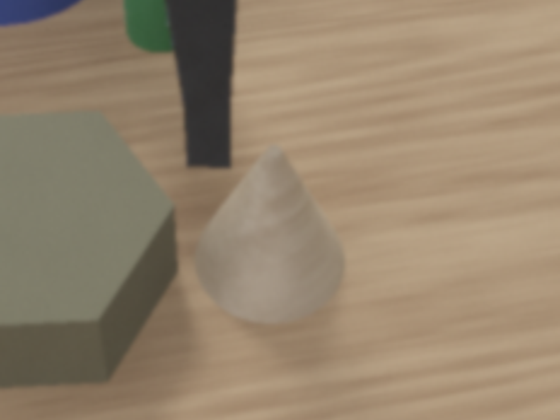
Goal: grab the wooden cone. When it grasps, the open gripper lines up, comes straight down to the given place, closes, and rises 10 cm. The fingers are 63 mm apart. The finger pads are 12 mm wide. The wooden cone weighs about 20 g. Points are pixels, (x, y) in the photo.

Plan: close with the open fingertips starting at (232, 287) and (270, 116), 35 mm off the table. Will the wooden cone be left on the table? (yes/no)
no
